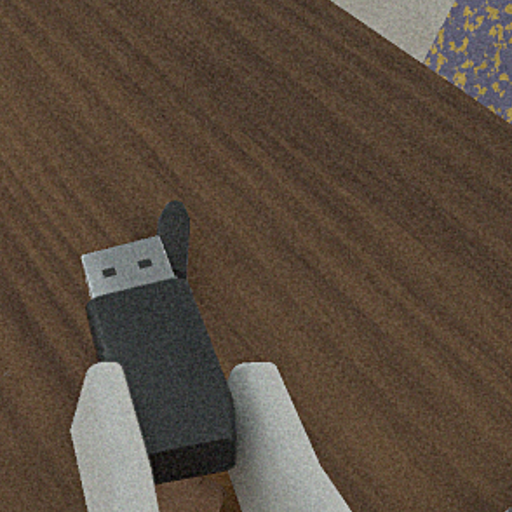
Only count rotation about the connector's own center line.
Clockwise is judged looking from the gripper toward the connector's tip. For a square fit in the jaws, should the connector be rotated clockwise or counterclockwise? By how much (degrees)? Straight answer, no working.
19° clockwise
